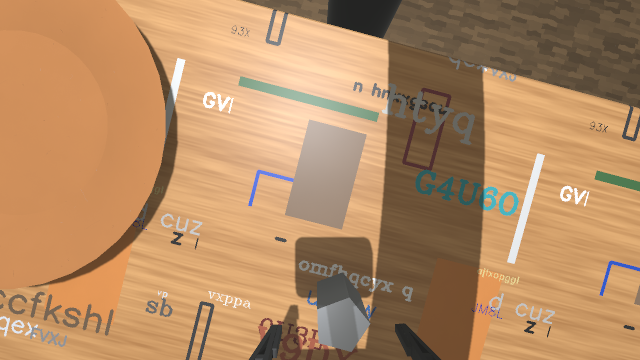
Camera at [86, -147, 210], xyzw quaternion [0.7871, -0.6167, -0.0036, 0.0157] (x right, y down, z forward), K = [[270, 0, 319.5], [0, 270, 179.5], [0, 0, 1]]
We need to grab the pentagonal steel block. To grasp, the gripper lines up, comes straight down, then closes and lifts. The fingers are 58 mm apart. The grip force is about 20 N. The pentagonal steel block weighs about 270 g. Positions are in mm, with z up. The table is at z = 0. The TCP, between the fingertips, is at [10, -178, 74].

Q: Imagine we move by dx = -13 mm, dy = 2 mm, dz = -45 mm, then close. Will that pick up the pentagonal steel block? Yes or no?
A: Yes
